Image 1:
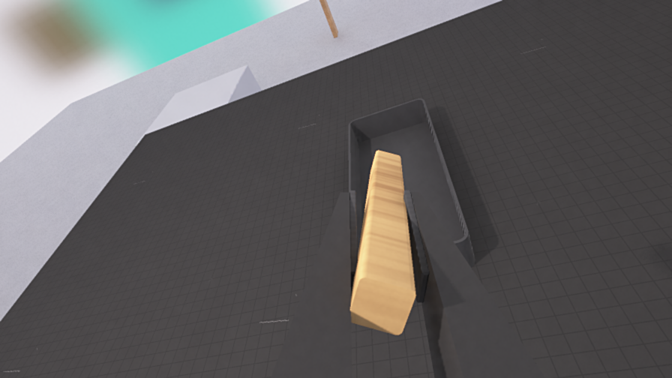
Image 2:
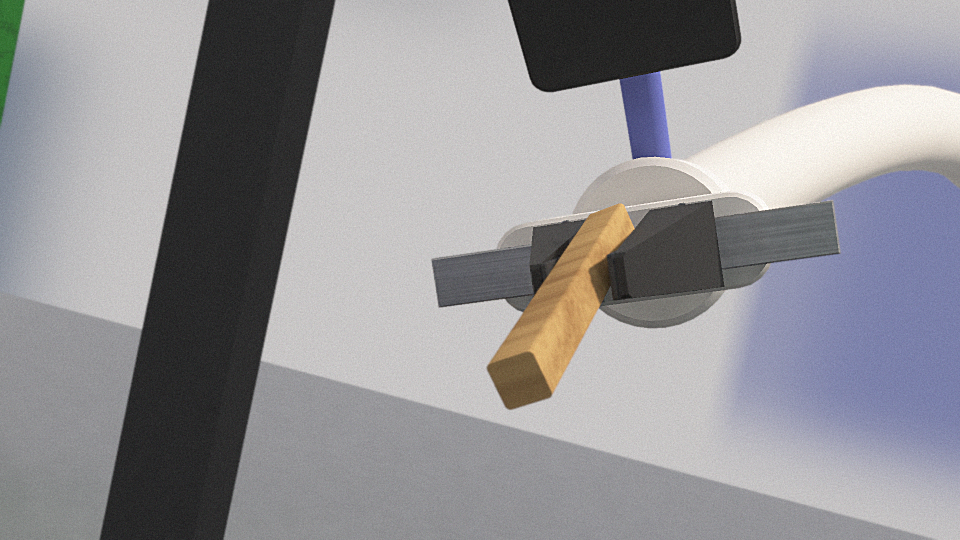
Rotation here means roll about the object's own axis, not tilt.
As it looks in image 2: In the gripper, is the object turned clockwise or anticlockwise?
anticlockwise

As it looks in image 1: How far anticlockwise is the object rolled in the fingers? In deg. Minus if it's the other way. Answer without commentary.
-13.6

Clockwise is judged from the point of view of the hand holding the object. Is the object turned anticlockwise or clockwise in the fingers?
clockwise
